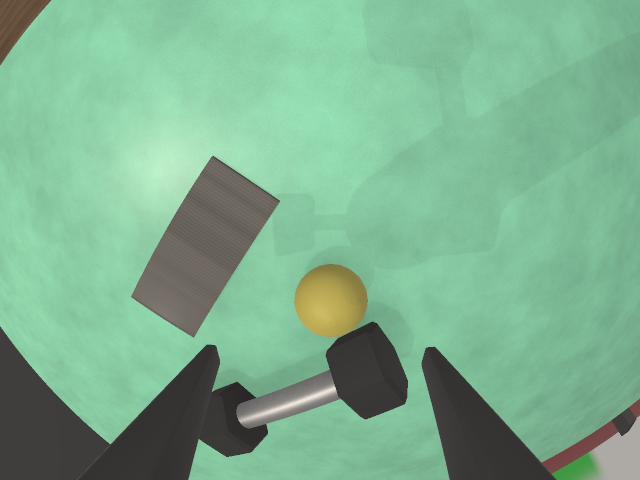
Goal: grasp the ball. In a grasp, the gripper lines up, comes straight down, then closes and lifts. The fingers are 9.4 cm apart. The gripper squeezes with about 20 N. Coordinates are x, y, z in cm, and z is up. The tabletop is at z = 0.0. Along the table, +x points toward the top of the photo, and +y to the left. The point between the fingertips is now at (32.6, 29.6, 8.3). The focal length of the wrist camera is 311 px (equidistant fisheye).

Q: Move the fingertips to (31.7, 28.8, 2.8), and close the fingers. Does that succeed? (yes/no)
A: yes
